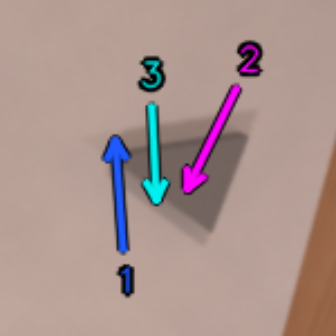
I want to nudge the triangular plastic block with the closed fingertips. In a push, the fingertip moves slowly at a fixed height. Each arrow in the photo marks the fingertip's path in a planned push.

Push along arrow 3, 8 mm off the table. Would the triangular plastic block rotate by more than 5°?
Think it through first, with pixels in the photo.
The push goes from (151, 106) to (156, 200).
In the photo, it goes mostly down.
The center of mass is at (187, 174).
The push's line passes left of the center of mass.
Pushing down, left of the center of mass, turns it counterclockwise.
Answer: Yes.
